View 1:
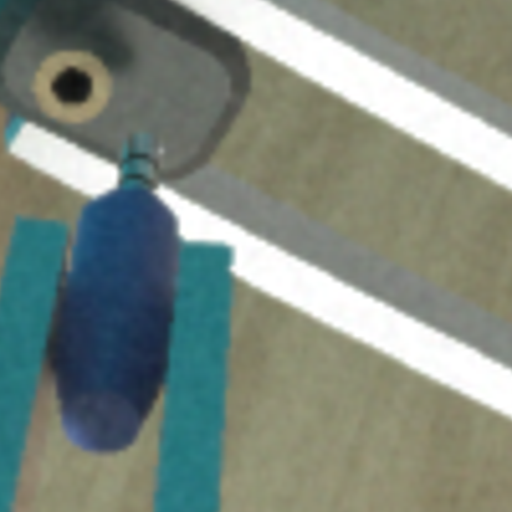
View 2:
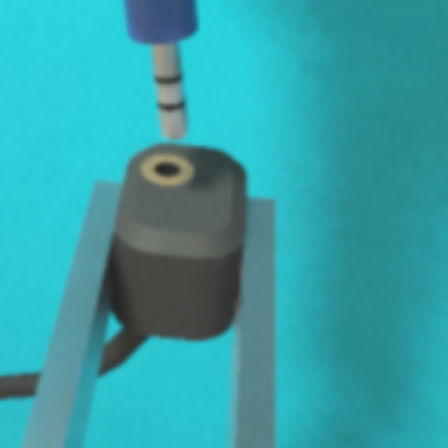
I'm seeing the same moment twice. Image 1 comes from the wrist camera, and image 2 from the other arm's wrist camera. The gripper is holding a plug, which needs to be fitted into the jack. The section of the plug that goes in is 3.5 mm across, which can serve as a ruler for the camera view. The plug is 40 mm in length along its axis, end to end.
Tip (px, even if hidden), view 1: [142, 146]
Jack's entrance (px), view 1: [72, 86]
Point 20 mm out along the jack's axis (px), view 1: [79, 171]
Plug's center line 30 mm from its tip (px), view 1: [112, 345]
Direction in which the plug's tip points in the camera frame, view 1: [0.00, -0.34, 0.94]
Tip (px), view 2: [175, 135]
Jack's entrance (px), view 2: [167, 169]
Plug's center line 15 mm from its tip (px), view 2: [162, 22]
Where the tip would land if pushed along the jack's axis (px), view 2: [170, 197]
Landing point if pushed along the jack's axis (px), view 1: [136, 108]
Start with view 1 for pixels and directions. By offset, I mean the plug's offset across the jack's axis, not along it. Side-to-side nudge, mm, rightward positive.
-5 mm
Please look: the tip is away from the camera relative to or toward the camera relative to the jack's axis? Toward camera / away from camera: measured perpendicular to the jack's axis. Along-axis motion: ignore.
Away
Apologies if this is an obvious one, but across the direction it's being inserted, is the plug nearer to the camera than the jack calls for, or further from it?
further
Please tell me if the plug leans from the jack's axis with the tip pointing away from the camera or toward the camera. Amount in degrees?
Toward, 7 degrees
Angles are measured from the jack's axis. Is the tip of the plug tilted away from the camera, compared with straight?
No
